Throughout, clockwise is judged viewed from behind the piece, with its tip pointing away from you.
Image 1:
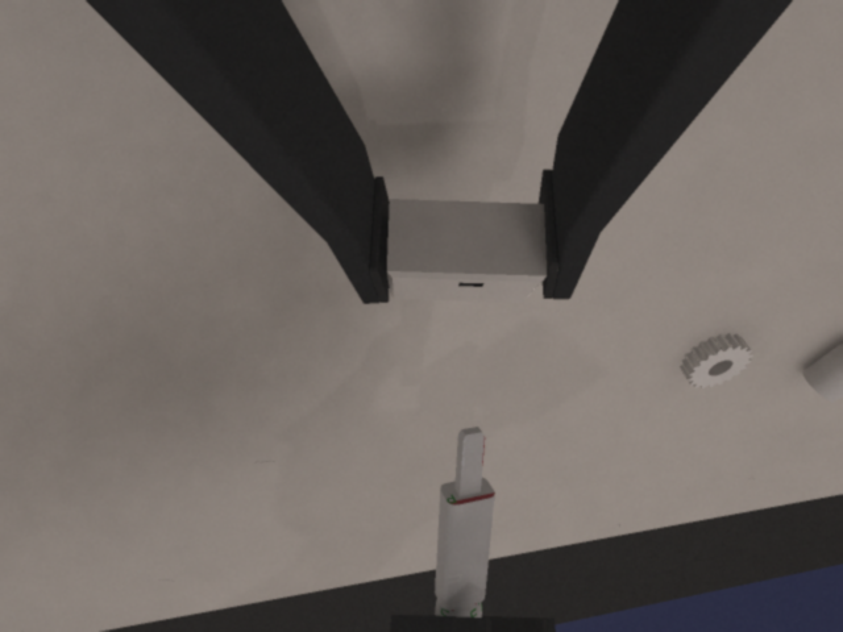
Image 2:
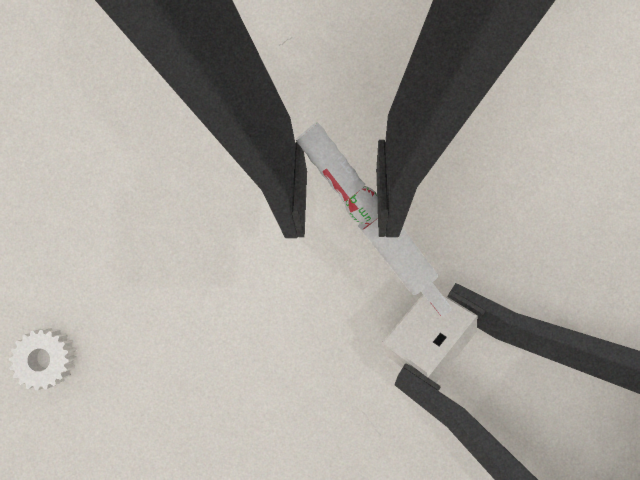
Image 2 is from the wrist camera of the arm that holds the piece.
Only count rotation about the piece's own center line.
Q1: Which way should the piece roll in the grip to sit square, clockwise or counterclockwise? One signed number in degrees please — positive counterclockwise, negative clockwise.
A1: -18
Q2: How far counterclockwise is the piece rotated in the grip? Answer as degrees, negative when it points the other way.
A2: 18
